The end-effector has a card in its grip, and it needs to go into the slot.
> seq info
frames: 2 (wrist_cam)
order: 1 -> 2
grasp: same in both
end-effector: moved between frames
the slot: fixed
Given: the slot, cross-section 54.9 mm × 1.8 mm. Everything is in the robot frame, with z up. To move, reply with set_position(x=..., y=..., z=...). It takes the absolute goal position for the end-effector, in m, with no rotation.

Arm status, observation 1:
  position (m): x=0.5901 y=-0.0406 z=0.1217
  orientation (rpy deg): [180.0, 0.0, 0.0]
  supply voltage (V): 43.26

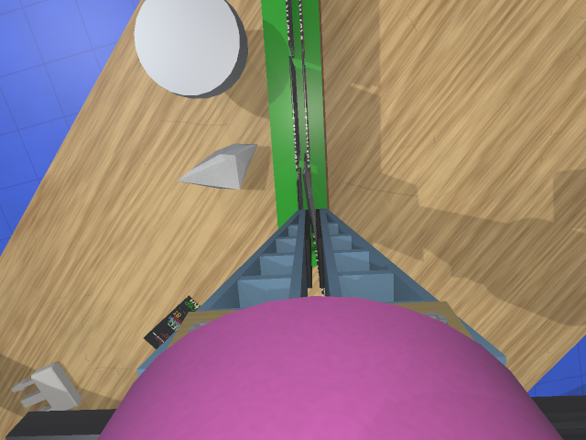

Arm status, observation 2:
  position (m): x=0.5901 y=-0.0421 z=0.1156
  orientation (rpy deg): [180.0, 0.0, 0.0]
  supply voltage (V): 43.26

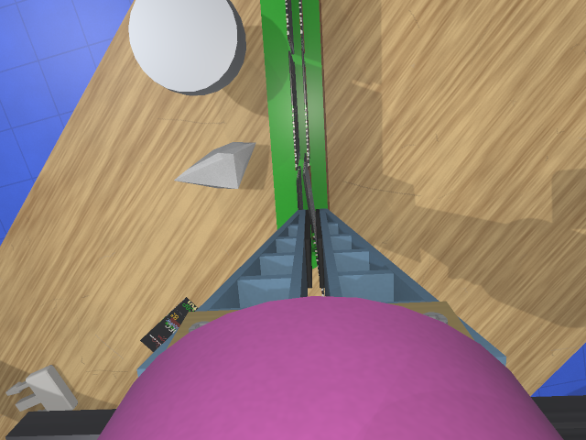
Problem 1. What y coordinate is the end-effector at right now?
-0.0421 m
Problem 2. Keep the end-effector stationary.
set_position(x=0.5901, y=-0.0421, z=0.1156)
